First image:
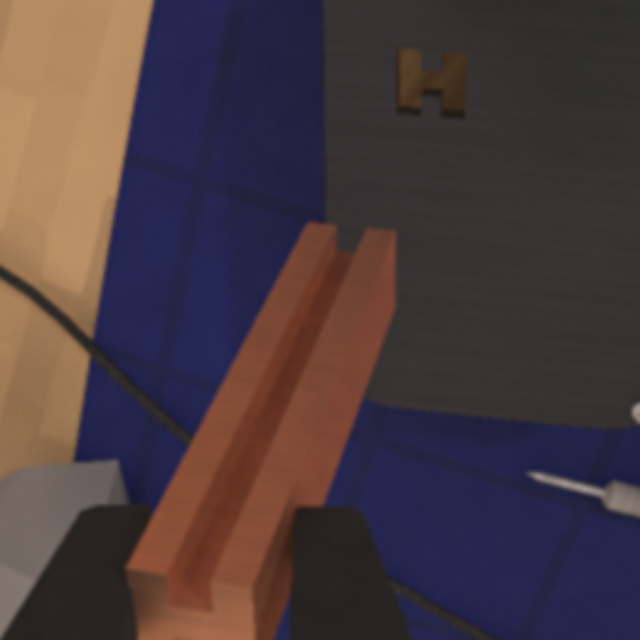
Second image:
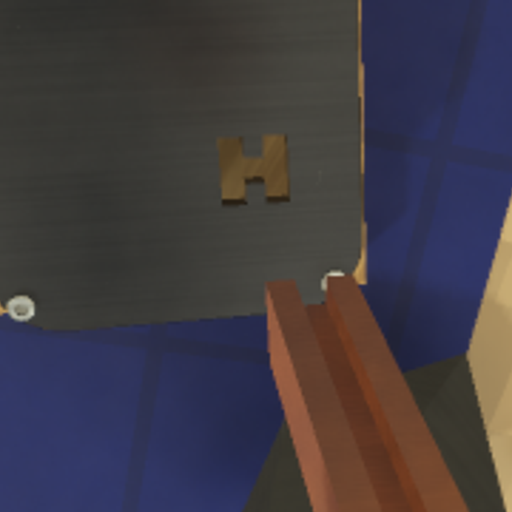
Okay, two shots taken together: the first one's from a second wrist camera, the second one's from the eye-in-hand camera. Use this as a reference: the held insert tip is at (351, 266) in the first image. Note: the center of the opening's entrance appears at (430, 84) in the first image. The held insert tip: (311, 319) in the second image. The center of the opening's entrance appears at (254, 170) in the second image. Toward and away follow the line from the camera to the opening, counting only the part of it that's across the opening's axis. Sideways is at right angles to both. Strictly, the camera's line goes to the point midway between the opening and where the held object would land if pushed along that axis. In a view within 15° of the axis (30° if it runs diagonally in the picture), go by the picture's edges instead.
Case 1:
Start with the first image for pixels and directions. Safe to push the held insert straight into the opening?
Yes. It's lined up and straight, so push it straight in.

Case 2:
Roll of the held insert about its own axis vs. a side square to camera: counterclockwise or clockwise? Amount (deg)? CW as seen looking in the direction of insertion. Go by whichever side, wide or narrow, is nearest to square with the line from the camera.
counterclockwise, 21°
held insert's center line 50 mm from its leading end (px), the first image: (242, 512)
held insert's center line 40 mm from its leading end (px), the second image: (370, 475)
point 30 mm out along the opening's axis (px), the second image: (277, 230)
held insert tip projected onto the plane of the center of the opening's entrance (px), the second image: (254, 169)
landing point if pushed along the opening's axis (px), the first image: (430, 84)
